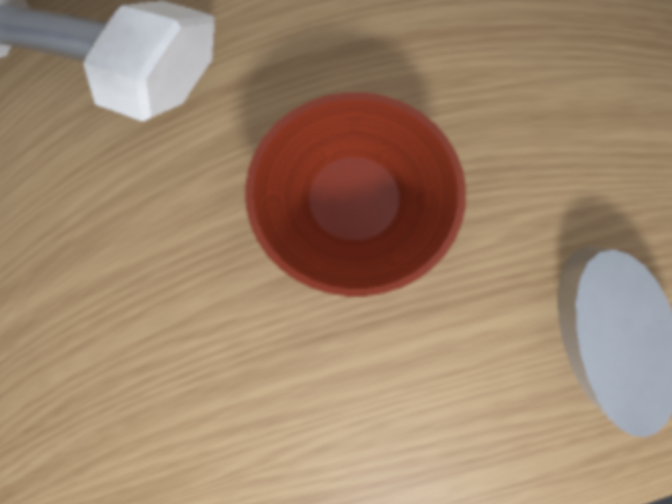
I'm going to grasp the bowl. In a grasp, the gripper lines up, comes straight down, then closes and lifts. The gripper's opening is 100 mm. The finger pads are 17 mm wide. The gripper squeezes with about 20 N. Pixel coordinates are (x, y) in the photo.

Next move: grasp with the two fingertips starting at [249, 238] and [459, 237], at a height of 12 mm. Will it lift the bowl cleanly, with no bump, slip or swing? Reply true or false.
true
